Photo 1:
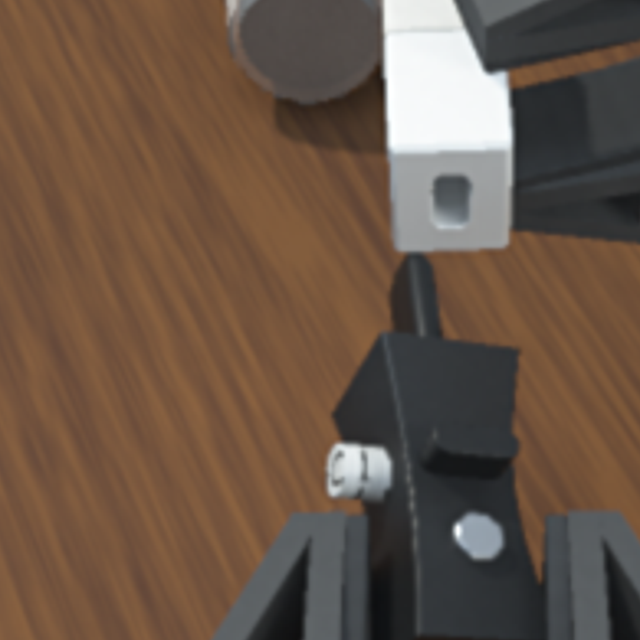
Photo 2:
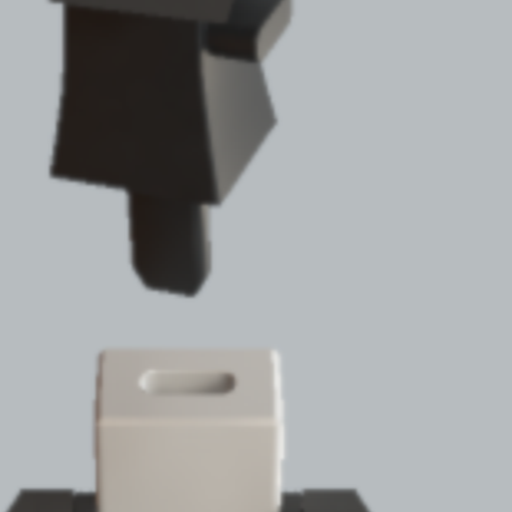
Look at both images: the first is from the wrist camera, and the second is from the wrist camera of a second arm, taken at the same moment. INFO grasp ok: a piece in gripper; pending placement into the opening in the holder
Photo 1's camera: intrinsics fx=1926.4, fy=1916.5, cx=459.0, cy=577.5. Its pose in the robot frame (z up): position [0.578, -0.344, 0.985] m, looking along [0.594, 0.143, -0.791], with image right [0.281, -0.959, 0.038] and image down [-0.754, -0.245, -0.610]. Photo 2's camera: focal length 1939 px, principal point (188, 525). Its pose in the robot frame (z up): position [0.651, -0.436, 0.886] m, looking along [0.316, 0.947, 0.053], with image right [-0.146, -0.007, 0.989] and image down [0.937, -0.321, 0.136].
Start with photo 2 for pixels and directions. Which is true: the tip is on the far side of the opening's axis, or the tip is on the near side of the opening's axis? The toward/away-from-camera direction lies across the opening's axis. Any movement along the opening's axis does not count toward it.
far side
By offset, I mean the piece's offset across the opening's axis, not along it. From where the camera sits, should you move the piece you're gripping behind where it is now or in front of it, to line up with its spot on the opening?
In front
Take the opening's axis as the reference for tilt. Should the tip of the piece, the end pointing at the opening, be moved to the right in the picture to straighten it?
No
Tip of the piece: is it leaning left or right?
Right.
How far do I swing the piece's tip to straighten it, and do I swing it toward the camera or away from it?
4°, toward the camera
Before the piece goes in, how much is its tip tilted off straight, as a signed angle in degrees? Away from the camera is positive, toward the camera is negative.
+4°
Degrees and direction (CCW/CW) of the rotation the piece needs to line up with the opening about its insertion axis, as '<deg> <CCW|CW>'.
21 CCW
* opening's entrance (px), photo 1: (451, 201)
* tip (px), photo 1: (408, 266)
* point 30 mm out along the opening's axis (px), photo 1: (472, 559)
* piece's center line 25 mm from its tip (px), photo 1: (448, 573)
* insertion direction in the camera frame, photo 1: [-0.05, -0.87, 0.49]
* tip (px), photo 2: (172, 286)
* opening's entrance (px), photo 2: (188, 382)
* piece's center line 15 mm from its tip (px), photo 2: (160, 72)
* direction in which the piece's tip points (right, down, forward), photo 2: [0.04, 0.74, 0.67]
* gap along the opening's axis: 5.0 mm
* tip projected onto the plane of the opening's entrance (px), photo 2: (172, 353)
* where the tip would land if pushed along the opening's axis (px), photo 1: (406, 212)
